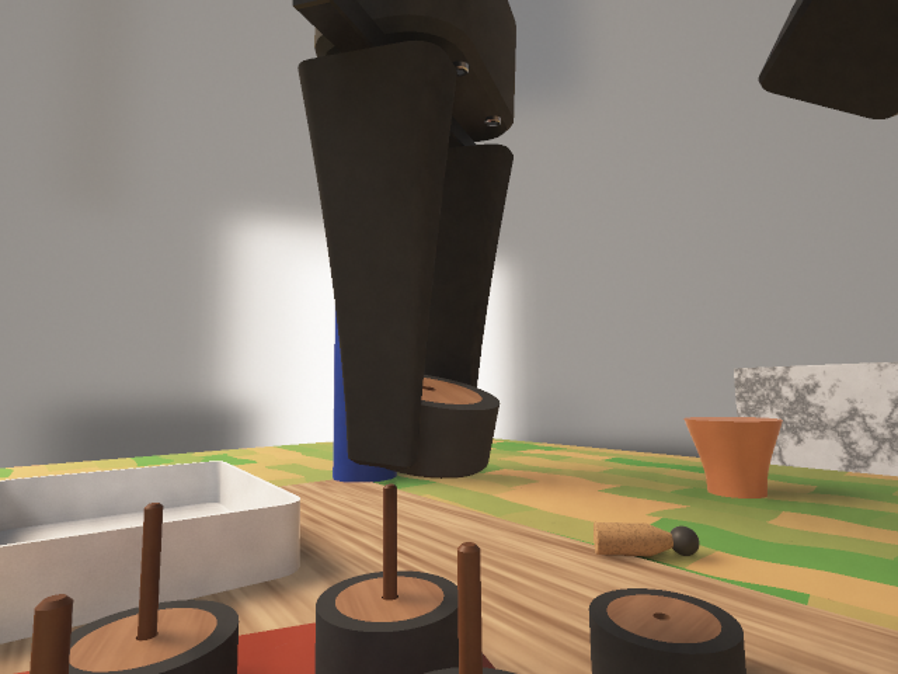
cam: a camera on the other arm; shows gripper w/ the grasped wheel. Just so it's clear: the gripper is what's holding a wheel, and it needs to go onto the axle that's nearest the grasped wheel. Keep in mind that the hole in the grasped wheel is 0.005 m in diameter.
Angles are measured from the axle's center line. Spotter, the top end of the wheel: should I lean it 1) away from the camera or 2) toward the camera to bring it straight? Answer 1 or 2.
1
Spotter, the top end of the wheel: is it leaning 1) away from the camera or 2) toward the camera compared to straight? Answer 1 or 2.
2
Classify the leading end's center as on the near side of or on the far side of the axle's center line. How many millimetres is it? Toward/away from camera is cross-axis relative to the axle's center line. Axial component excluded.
Unclear from this view: somewhere between 6.0 mm to the near side and 4.0 mm to the far side. I'd look again from closer, or from another side.
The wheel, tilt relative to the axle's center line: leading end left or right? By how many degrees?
10° left
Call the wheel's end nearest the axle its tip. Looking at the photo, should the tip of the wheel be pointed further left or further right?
It should be pointed further right.
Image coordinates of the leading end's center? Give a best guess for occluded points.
[417, 449]
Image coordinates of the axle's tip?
[390, 484]
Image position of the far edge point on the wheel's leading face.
[418, 428]
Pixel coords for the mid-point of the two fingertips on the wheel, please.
[420, 442]
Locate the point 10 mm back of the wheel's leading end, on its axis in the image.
[423, 417]
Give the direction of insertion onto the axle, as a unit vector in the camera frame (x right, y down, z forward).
[0.01, 0.99, -0.11]
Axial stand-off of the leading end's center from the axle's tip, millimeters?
10.9 mm
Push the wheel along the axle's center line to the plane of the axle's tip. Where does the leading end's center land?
[418, 486]
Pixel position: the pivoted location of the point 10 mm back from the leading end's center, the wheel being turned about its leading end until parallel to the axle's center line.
[417, 416]
